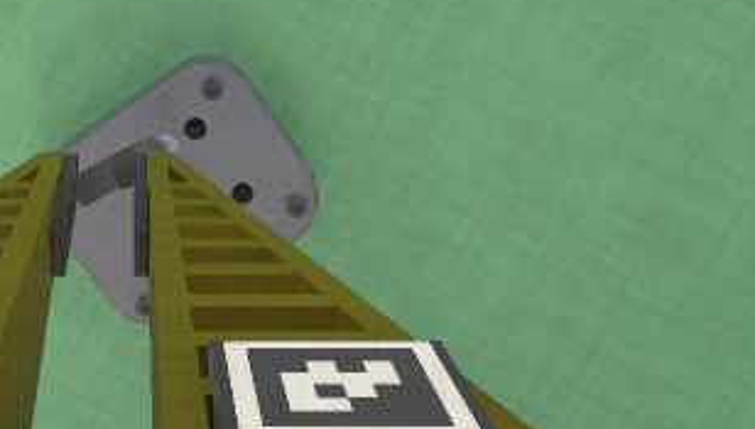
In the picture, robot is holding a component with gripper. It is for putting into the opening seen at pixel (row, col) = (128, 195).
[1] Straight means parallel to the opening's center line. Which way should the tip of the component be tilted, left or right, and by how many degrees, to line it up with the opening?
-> Left, 16 degrees

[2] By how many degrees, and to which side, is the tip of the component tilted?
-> 16° to the right

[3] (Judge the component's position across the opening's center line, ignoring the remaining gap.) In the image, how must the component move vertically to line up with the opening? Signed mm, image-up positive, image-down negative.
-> +2 mm

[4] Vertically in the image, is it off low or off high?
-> Low

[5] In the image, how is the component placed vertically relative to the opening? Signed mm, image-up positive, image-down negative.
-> -2 mm

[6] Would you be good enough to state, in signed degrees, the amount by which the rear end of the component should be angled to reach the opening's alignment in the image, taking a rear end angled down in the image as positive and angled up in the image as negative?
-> +5°

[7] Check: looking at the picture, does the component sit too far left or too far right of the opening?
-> Too far left

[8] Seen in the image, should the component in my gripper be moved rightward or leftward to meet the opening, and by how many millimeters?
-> Rightward, 5 mm
